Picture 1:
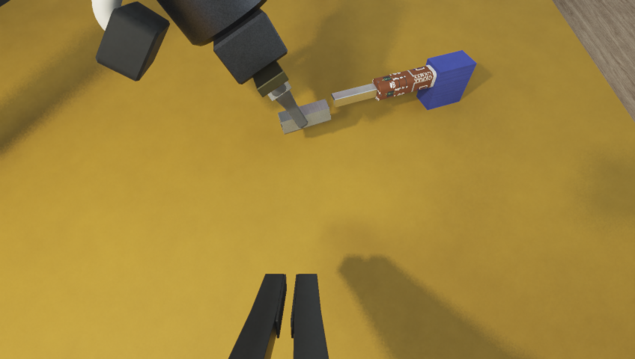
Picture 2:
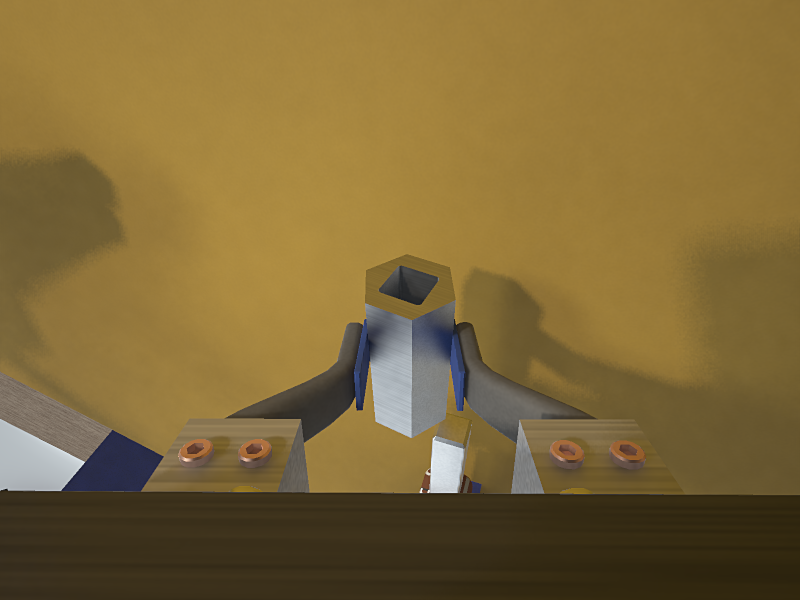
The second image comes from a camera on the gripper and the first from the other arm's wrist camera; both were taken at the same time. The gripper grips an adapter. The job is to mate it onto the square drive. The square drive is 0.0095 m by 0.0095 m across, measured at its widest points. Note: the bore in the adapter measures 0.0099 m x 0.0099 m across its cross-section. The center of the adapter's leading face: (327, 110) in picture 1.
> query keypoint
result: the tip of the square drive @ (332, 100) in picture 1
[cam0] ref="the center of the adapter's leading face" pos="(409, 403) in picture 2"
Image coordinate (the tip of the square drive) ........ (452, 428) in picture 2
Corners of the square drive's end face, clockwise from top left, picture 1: (330, 94), (333, 100), (333, 106), (330, 101)
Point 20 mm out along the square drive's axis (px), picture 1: (311, 106)
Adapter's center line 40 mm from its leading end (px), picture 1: (283, 123)
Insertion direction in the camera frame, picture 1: [0.95, -0.28, 0.15]
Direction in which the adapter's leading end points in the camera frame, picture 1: [0.94, -0.31, 0.13]
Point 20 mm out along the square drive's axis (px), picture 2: (457, 386)
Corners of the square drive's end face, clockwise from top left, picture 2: (442, 412), (469, 419), (463, 444), (435, 436)
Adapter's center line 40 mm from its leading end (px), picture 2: (409, 293)
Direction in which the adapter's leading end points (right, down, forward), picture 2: [0.02, 0.74, 0.68]
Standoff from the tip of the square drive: 9.0 mm
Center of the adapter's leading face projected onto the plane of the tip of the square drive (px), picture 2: (409, 421)
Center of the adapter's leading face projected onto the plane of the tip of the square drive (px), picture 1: (336, 107)

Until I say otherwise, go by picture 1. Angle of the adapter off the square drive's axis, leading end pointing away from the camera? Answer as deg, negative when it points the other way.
-1

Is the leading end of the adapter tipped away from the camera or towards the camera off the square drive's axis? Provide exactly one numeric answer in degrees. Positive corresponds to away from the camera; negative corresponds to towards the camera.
-1

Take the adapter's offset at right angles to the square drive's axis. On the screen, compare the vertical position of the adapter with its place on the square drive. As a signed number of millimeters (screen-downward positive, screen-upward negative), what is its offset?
+6.9 mm

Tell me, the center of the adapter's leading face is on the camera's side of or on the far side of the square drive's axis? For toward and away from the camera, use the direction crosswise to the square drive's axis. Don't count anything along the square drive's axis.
Camera's side

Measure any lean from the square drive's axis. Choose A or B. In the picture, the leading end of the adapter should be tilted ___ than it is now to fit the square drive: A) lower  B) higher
A

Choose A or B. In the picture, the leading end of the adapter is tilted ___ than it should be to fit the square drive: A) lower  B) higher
B

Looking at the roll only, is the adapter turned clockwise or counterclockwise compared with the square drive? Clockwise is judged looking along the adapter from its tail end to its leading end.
Clockwise

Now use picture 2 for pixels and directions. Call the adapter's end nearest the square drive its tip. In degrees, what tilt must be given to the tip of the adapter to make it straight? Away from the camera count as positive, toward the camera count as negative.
+2°

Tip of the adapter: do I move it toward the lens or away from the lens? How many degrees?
Away from the lens, 2°
